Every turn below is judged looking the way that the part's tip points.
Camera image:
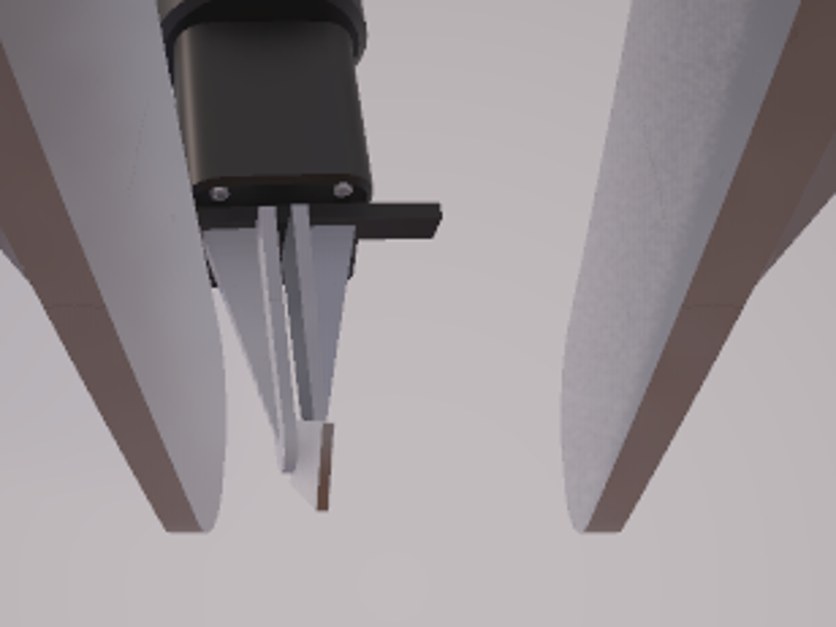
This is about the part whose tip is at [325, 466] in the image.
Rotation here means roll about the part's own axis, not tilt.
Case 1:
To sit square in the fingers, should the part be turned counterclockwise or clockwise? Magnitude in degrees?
clockwise, 7°
